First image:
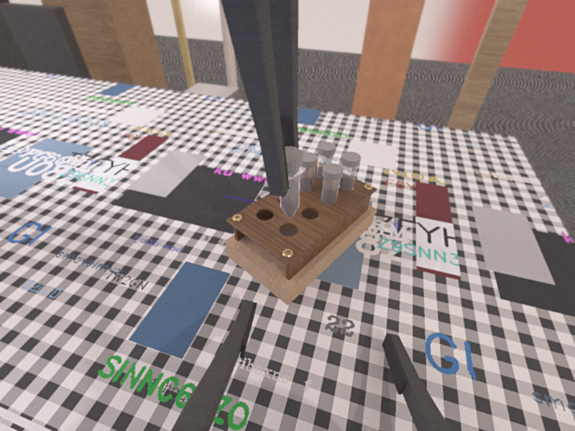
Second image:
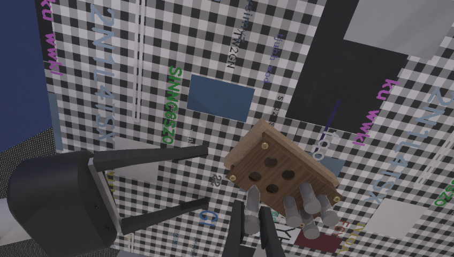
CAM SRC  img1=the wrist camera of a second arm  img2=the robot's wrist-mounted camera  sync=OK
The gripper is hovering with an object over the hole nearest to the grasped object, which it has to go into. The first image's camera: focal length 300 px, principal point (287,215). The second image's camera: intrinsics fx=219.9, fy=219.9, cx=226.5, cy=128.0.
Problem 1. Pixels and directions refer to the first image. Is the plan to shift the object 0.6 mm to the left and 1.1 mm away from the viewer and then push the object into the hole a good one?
No. Tilt the object's tail end 5° away from the viewer, pivoting on its leading end. Then make that move, and guide it straight in.
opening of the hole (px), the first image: (288,229)
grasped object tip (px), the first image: (289,217)
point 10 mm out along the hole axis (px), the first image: (288,218)
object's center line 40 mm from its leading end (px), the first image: (289,167)
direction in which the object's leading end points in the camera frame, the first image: [0.01, 0.68, 0.73]
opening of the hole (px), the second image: (255,177)
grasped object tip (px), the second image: (254,185)
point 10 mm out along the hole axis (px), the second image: (255,183)
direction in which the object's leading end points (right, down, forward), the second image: [0.18, -0.40, 0.90]
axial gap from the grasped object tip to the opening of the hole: 12.4 mm
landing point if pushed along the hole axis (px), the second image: (253,177)
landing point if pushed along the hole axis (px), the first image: (289,230)

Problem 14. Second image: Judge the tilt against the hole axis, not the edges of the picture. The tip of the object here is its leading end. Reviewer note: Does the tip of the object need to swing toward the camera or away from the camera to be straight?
The tip needs to swing 2° toward the camera.
